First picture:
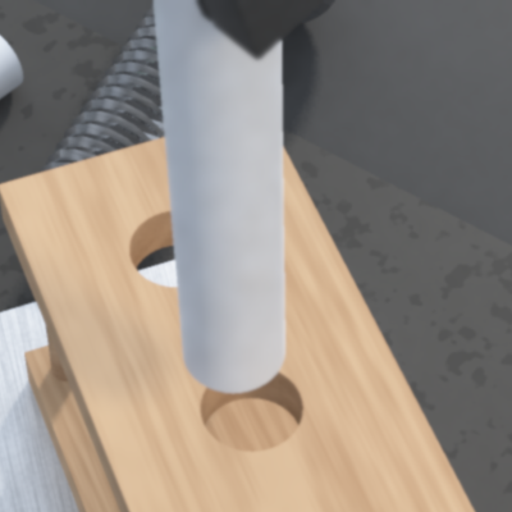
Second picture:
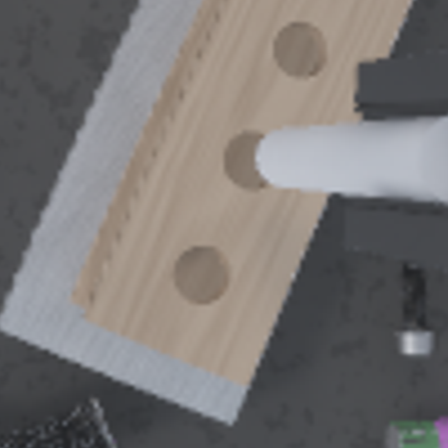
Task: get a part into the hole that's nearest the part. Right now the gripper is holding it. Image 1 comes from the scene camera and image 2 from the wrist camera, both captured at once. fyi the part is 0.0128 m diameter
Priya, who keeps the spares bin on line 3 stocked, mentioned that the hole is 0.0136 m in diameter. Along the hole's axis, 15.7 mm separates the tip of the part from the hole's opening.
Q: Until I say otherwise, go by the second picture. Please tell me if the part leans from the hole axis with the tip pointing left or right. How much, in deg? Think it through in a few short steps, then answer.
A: Tip at (283, 158)
50 mm back along its center line: (359, 158)
If it were straight, that would be at (358, 150)
The difference has a component of 0.7 px right
At about 5.36 px/mm, that's 0.7 / 5.36 = 0.1 mm
Its back end leans asin(0.1 / 50) = 0° that way
Final answer: 0 deg

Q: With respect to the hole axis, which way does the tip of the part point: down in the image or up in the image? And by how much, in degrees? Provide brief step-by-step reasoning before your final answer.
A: Tip at (283, 158)
50 mm back along its center line: (359, 158)
If it were straight, that would be at (358, 150)
The difference has a component of 8.7 px down in the image
At about 5.67 px/mm, that's 8.7 / 5.67 = 1.5 mm
Its back end leans asin(1.5 / 50) = 2° that way, so its tip points up in the image
Final answer: 2 deg up

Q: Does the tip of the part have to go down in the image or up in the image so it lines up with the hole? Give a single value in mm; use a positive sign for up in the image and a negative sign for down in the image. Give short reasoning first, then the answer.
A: Tip at (283, 158), hole at (251, 160)
Gap along the axis ≈ 15.7 mm
Pushed straight in, it lands at (265, 160)
Its miss has a component of 0.9 px up in the image
Scale that way ≈ 4.31 px/mm
Offset = 0.9 / 4.31 = 0.2 mm
Final answer: -0.2
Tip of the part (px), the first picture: (234, 355)
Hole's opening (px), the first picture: (251, 407)
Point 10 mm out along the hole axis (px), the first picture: (251, 364)
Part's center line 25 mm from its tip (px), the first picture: (228, 227)
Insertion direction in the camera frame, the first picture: [0.00, 0.59, 0.80]
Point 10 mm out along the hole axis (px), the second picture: (262, 159)
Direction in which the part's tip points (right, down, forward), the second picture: [-0.37, -0.02, 0.93]
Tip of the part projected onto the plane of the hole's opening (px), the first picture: (234, 423)
